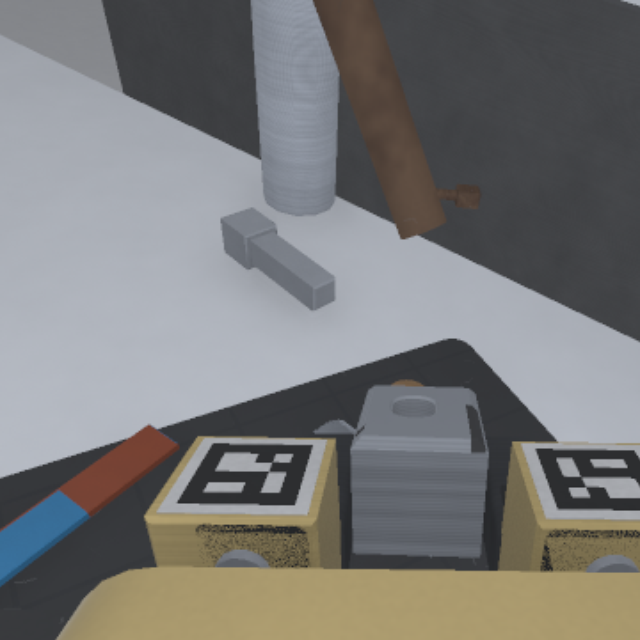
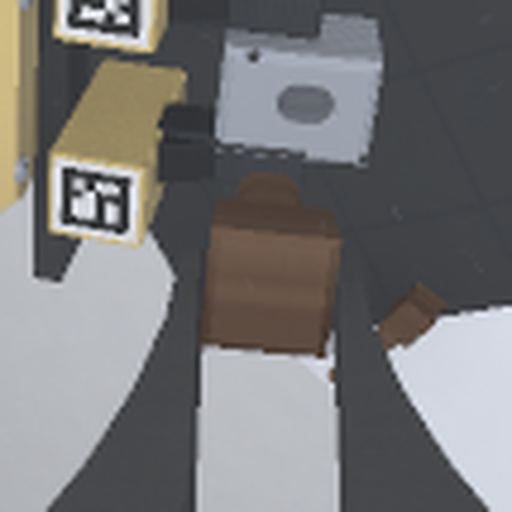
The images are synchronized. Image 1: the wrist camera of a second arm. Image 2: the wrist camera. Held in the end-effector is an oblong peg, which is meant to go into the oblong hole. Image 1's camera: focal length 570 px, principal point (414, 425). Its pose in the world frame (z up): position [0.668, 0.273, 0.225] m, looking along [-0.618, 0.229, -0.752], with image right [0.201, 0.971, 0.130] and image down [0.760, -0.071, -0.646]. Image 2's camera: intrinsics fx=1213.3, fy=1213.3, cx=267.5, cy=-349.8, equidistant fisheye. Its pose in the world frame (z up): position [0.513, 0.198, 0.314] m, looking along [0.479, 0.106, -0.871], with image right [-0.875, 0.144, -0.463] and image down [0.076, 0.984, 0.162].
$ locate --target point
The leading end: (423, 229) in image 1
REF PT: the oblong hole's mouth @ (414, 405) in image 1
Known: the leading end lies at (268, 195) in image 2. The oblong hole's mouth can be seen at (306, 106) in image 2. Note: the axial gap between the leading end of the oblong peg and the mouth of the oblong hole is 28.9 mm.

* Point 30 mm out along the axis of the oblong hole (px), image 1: (418, 218)
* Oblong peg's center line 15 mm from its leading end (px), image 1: (383, 116)
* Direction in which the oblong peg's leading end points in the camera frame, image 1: [0.35, 0.85, 0.38]
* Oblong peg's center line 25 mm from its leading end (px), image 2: (268, 228)
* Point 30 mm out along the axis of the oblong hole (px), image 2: (309, 199)
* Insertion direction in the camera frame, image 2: [0.01, -0.11, 0.99]
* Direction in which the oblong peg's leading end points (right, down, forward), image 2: [0.00, 0.27, 0.96]
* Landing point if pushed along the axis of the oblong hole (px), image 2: (270, 106)
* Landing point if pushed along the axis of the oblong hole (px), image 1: (418, 419)
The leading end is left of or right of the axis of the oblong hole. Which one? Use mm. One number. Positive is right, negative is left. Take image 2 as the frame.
-6
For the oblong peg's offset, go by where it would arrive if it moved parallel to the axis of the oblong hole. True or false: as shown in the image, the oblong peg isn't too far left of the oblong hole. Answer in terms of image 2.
False
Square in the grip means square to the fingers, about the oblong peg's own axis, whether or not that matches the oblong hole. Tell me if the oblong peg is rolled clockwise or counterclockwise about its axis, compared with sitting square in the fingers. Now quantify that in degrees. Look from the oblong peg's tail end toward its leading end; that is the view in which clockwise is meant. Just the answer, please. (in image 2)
6.3° clockwise
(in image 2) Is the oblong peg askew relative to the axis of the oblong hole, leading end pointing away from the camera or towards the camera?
Away
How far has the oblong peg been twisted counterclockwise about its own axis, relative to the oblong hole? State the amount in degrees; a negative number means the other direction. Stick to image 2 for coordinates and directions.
0.7
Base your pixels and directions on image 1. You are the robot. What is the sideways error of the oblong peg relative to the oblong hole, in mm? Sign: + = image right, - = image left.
+1 mm
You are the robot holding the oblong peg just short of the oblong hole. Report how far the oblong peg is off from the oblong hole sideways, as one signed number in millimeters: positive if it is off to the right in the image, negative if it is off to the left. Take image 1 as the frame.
+1 mm
